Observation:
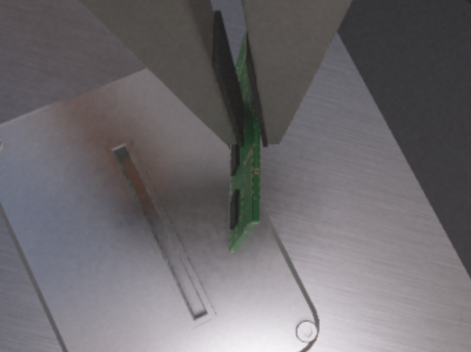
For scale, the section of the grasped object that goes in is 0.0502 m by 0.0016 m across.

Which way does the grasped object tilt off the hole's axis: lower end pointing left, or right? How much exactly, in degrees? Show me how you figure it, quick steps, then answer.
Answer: Lower end at [232, 163]
30 mm back along its center line: [251, 119]
If it were straight, that would be at [232, 126]
The difference has a component of 18.6 px right
At about 4.53 px/mm, that's 18.6 / 4.53 = 4.1 mm
Its tail end leans asin(4.1 / 30) = 8° that way, so its lower end points left
Answer: 8° left
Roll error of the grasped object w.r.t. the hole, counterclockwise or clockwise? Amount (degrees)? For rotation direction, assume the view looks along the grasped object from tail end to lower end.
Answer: 27° clockwise
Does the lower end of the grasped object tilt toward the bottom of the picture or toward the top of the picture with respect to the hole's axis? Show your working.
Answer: Lower end at [232, 163]
30 mm back along its center line: [251, 119]
If it were straight, that would be at [232, 126]
The difference has a component of 9.0 px toward the top of the picture
At about 4.29 px/mm, that's 9.0 / 4.29 = 2.1 mm
Its tail end leans asin(2.1 / 30) = 4° that way, so its lower end points toward the bottom of the picture
Answer: down
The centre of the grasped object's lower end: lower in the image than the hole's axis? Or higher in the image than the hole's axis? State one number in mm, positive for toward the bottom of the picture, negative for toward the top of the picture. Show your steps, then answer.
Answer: Lower end at [232, 163], hole at [159, 230]
Gap along the axis ≈ 4.6 mm
Pushed straight in, it lands at [232, 167]
Its miss has a component of 64.9 px toward the top of the picture
Scale that way ≈ 3.51 px/mm
Offset = 64.9 / 3.51 = 18.5 mm
Answer: -18.5
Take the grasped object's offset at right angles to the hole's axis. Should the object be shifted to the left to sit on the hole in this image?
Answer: Yes
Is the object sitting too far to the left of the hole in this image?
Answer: No
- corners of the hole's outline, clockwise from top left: [113, 150], [124, 145], [206, 313], [194, 318]
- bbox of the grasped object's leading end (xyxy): [228, 81, 236, 250]
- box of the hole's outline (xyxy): [113, 145, 206, 318]
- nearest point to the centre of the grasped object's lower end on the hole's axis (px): [156, 227]
